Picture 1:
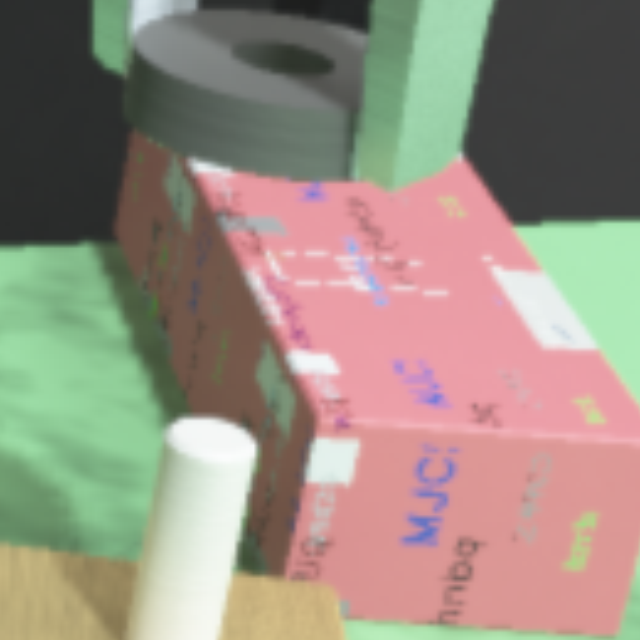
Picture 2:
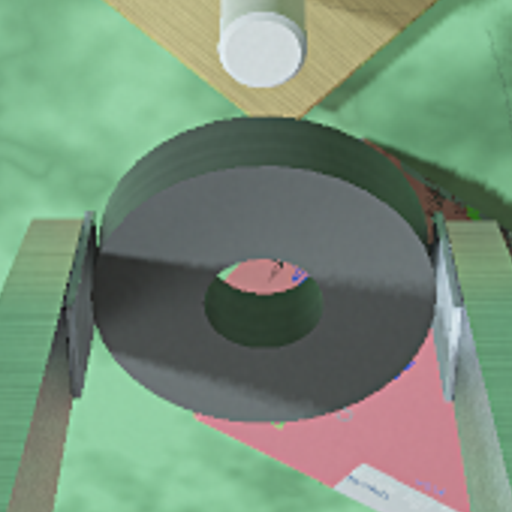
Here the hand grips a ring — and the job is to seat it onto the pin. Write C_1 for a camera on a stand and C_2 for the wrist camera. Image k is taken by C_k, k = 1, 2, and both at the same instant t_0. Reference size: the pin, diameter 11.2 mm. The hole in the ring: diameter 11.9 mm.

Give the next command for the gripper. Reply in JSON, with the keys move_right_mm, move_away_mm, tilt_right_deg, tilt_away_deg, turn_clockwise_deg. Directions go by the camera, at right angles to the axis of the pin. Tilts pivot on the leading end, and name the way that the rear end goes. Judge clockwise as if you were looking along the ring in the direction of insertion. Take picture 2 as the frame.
{"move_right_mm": -0.3, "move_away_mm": 0.0, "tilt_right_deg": 0, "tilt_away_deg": 0, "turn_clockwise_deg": 0}
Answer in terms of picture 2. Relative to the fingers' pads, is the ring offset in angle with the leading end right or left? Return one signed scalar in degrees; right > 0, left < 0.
0
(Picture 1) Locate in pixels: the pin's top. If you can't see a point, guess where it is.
(211, 435)
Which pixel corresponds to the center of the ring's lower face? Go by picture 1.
(269, 129)
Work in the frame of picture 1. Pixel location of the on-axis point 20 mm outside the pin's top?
(241, 282)
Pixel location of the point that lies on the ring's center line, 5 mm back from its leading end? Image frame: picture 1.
(277, 87)
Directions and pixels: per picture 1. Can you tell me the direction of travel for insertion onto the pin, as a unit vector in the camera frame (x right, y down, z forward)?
[-0.10, 0.87, 0.49]
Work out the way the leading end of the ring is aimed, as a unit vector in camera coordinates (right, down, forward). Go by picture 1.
[-0.10, 0.87, 0.48]
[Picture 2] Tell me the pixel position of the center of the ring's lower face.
(263, 250)
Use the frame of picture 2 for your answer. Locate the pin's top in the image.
(262, 53)
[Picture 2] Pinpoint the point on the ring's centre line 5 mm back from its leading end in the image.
(263, 282)
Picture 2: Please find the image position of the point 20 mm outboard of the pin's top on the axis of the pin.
(262, 145)
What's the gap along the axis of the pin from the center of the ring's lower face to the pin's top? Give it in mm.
38.9 mm
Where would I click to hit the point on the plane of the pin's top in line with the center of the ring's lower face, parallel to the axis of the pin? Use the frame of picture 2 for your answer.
(265, 53)
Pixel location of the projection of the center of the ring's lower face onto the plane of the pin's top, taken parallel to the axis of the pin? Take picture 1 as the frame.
(209, 434)
